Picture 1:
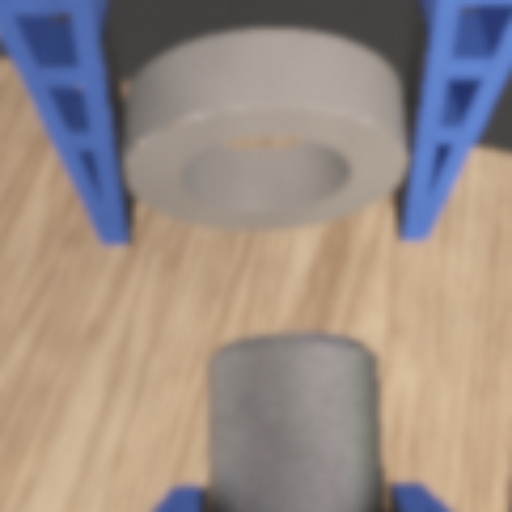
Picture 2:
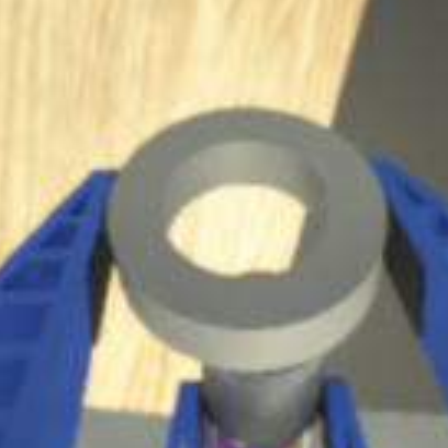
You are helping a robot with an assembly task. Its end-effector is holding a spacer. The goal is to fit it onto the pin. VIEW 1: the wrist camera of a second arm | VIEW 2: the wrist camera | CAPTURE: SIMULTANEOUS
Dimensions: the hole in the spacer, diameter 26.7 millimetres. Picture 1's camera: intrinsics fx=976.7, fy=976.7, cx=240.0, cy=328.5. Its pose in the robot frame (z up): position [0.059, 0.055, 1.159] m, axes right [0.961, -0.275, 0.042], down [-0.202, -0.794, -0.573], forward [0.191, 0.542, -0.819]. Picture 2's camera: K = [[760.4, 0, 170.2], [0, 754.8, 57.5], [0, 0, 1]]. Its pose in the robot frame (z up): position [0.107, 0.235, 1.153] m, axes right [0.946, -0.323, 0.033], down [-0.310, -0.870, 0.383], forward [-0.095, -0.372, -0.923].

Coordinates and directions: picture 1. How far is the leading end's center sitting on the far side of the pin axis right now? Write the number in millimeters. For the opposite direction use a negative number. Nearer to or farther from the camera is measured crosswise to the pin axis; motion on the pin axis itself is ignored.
0

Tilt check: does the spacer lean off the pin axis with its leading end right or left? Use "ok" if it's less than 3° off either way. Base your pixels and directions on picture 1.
ok

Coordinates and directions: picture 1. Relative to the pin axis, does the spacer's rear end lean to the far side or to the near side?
far side

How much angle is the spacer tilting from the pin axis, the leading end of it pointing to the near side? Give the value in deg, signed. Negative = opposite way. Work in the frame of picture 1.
3
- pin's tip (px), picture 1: (292, 349)
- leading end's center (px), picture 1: (265, 177)
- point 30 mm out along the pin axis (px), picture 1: (287, 161)
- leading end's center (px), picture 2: (245, 247)
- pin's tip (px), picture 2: (262, 322)
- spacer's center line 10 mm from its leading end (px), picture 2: (244, 210)
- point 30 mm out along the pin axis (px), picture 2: (266, 236)
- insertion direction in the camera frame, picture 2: [0.06, 0.72, 0.69]
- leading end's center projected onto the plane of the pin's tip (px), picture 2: (244, 323)
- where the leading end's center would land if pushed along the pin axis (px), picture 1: (269, 349)

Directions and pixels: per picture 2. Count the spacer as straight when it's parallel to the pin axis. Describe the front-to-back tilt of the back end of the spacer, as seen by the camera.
Leaning away from the camera

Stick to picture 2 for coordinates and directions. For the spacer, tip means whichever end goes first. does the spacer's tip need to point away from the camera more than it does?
yes
